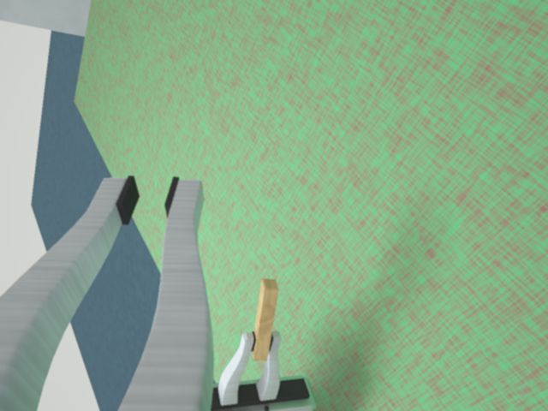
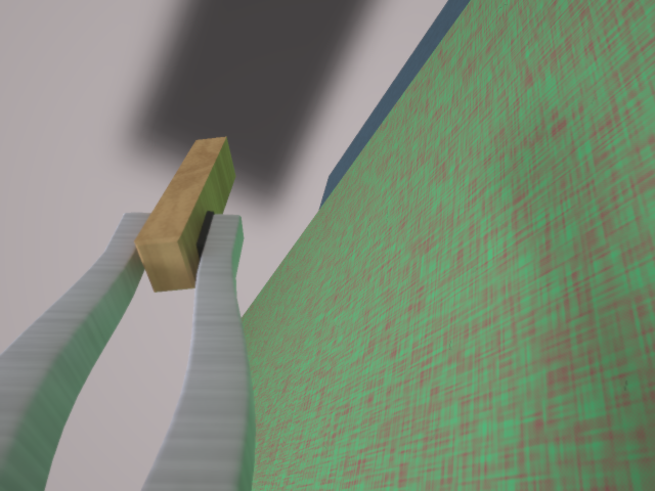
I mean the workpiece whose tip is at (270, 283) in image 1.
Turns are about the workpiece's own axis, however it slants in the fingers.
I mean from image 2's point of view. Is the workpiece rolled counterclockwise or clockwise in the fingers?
counterclockwise
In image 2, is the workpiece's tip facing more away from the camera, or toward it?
away
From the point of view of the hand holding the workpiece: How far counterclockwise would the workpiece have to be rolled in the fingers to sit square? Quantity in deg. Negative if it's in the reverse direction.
-8
